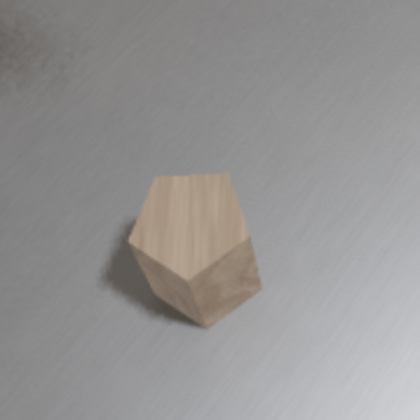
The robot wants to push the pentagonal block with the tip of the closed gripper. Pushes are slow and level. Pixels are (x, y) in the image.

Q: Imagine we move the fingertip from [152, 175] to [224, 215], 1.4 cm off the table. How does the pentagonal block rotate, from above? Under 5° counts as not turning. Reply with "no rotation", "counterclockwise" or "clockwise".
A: clockwise
